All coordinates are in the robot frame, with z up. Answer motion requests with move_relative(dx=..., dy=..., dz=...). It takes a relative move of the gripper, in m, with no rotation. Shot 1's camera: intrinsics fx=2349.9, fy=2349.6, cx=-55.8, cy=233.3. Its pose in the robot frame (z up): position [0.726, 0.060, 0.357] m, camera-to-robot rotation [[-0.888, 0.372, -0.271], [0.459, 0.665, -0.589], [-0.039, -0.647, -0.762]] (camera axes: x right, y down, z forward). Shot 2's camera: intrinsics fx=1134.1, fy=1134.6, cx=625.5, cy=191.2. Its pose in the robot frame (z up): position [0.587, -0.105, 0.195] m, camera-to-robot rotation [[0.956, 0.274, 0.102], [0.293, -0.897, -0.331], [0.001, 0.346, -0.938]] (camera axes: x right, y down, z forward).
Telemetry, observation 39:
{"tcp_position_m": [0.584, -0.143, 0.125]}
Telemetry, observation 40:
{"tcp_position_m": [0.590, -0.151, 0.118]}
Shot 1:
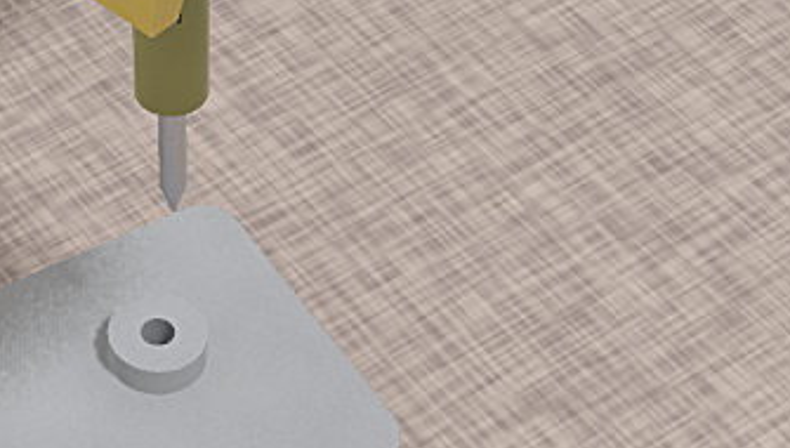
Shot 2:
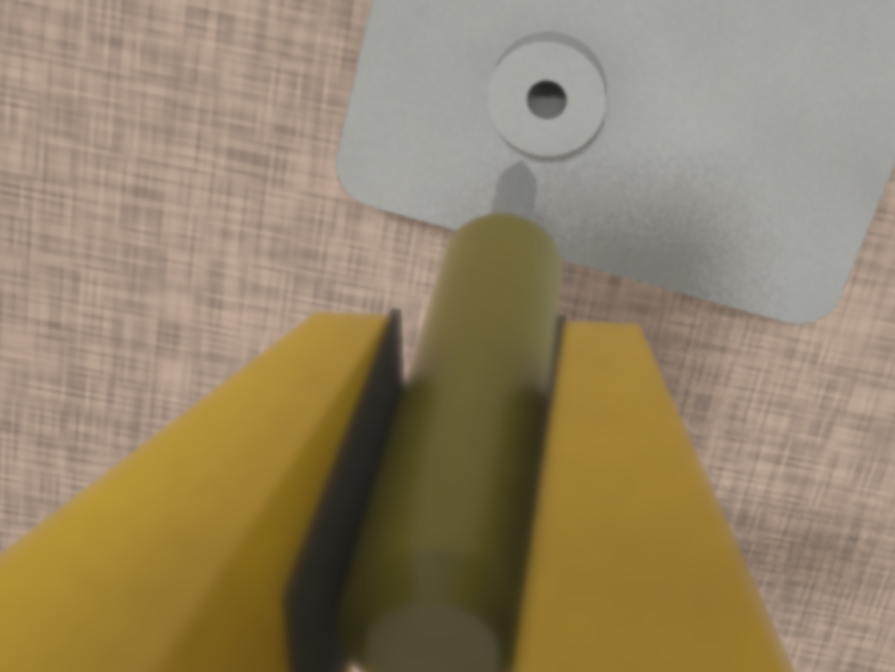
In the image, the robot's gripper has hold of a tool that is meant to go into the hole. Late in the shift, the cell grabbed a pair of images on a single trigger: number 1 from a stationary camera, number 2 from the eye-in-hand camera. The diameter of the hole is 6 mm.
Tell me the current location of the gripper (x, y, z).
[0.590, -0.151, 0.118]

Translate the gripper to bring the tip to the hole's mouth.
move_relative(dx=0.001, dy=-0.001, dz=-0.032)

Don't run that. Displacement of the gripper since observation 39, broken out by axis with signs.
[0.006, -0.008, -0.007]

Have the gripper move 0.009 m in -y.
move_relative(dx=0.000, dy=-0.009, dz=0.000)
